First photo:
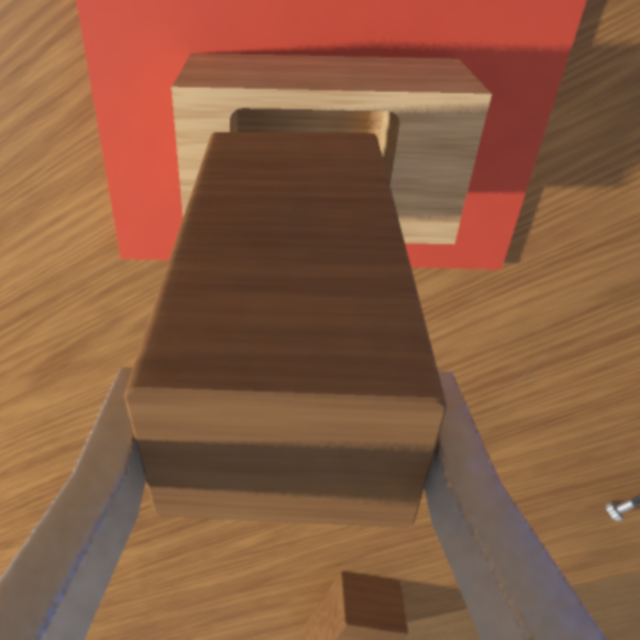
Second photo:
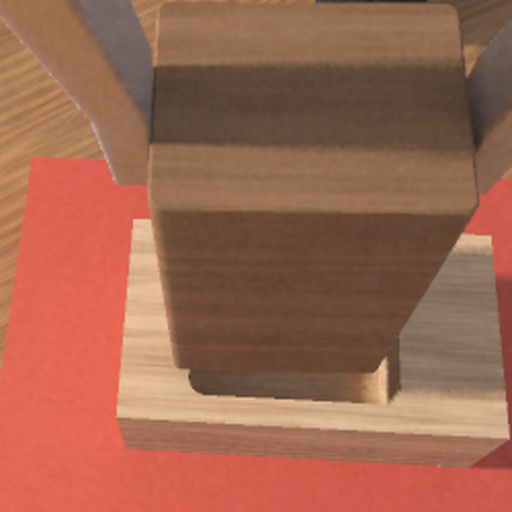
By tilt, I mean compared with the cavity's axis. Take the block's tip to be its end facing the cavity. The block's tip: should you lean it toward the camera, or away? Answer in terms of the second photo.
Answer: toward
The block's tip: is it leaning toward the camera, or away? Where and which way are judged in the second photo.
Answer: away
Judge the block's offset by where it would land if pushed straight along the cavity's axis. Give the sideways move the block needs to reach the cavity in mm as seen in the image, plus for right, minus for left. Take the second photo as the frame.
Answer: +5.5 mm
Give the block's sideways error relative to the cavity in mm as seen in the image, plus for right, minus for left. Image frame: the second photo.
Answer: -5.5 mm
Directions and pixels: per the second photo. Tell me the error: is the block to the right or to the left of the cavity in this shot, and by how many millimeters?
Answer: To the left, 5.5 millimeters
